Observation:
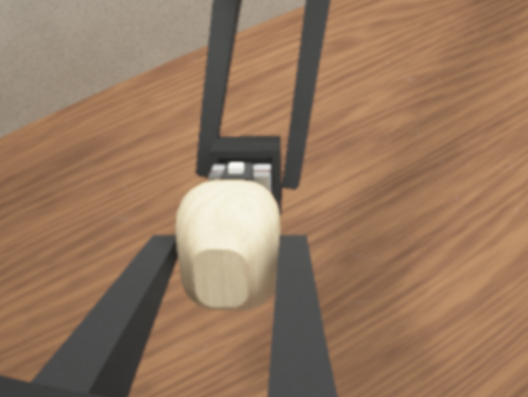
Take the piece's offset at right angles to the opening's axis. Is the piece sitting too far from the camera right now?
No
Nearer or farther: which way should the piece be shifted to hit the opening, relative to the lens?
Farther
